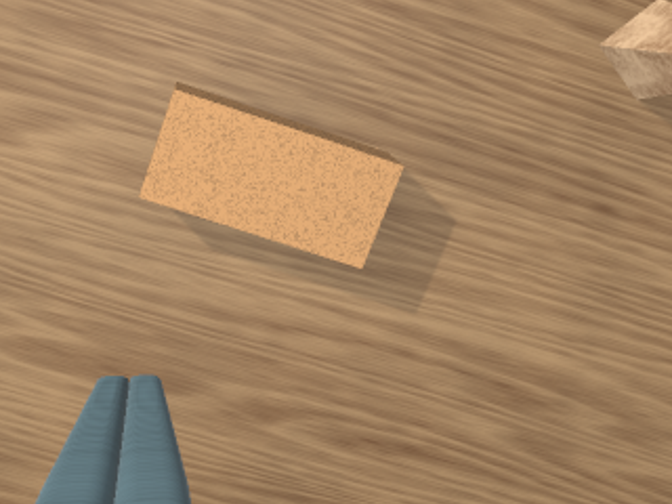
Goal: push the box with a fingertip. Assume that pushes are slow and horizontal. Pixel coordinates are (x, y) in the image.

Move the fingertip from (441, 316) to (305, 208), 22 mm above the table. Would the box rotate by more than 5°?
No.
